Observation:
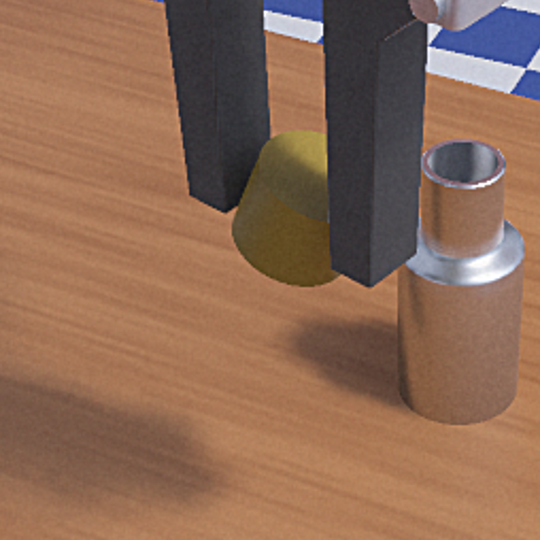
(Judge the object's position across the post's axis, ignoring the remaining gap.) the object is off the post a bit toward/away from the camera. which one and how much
toward, 28 mm

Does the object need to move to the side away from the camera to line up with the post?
Yes

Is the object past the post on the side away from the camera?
No

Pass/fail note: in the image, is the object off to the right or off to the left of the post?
Off to the left

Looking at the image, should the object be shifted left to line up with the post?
No

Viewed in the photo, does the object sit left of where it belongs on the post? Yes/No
Yes

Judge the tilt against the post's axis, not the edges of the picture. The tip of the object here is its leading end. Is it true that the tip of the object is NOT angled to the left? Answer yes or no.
no

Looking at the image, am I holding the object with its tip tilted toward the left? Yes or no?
Yes

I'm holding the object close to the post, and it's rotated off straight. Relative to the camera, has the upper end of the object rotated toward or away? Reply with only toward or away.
toward

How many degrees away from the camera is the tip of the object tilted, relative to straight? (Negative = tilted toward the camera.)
8°

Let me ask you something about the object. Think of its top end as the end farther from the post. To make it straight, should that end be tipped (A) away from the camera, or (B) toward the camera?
A
